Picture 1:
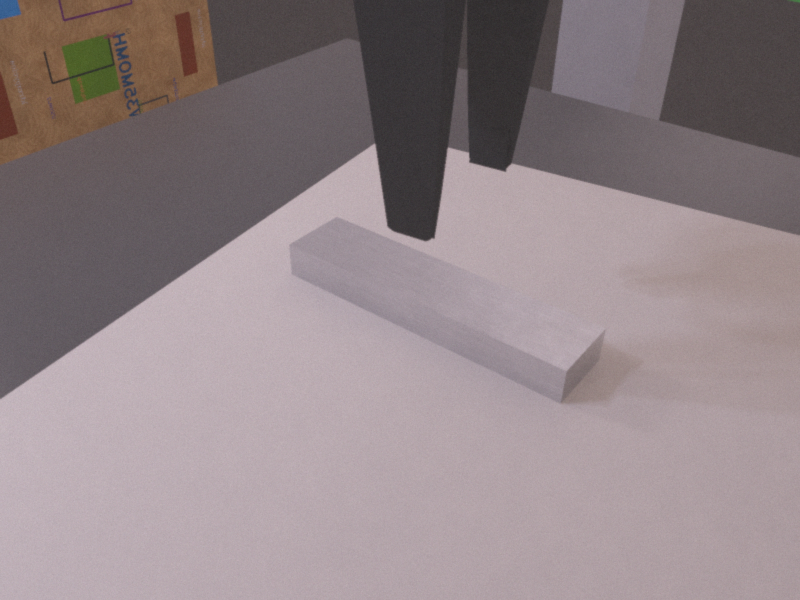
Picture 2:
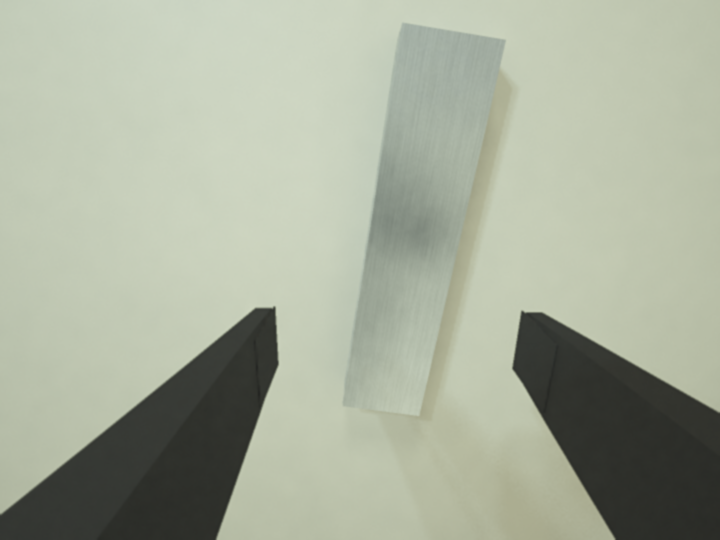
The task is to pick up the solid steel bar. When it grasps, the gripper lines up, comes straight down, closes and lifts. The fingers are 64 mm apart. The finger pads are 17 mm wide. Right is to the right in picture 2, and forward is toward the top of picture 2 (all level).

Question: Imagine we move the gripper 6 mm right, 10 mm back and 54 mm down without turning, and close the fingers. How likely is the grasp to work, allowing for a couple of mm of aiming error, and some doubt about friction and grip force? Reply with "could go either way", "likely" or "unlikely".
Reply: could go either way

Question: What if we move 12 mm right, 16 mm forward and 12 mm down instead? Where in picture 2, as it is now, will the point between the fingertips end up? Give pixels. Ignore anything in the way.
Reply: (435, 266)

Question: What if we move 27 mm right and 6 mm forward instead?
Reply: (500, 317)

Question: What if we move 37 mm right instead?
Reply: (535, 338)

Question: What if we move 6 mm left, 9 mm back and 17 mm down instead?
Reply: (371, 336)

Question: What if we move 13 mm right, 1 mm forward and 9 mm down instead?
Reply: (440, 321)

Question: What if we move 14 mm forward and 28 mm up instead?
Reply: (412, 340)

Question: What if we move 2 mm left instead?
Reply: (389, 338)

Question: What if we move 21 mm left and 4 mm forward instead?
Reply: (318, 323)
